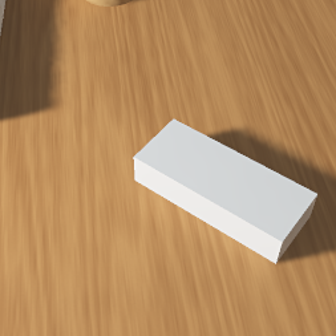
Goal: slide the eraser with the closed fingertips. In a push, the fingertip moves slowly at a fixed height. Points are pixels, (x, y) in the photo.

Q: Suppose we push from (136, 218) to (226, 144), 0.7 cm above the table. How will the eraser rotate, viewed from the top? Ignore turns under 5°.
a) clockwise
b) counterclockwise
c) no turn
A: a
